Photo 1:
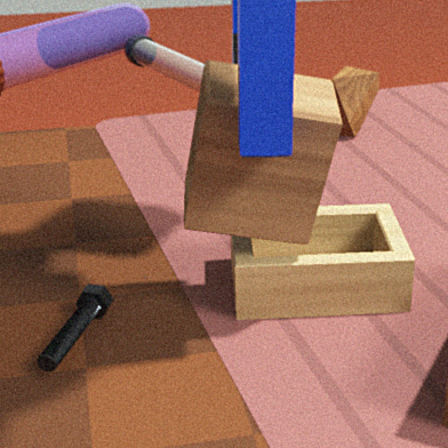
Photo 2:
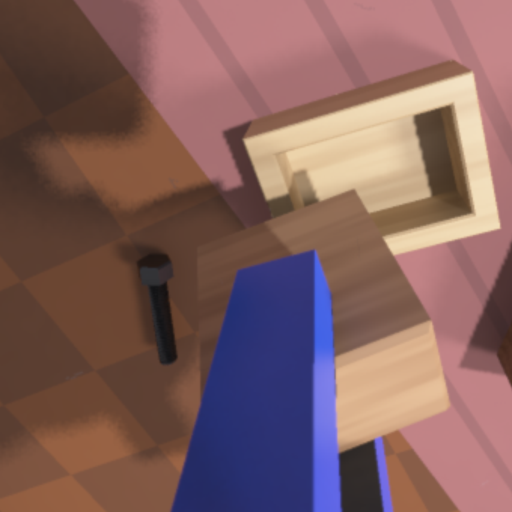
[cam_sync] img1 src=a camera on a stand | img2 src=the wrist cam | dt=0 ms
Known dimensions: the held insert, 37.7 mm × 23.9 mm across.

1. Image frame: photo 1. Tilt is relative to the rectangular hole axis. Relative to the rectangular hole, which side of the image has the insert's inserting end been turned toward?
Left

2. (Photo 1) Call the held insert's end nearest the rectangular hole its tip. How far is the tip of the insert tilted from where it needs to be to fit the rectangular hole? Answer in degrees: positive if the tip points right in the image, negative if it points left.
-12°

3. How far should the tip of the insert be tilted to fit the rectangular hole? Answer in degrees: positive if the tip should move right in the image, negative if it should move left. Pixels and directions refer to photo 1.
+12°

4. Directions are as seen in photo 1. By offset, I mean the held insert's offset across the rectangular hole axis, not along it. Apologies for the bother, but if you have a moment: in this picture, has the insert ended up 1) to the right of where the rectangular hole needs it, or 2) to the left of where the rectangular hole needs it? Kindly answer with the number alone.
2

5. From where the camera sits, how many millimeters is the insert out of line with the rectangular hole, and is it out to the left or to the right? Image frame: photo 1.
23.0 mm, to the left

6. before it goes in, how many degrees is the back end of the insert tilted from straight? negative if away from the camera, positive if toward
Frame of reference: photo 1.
+10°

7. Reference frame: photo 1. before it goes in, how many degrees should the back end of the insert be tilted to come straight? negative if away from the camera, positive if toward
-10°

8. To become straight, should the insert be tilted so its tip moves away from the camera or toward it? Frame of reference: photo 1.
It should be tilted so its tip moves toward the camera.

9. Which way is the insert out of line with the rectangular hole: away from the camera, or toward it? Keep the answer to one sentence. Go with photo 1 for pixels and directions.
It is out of line toward the camera.
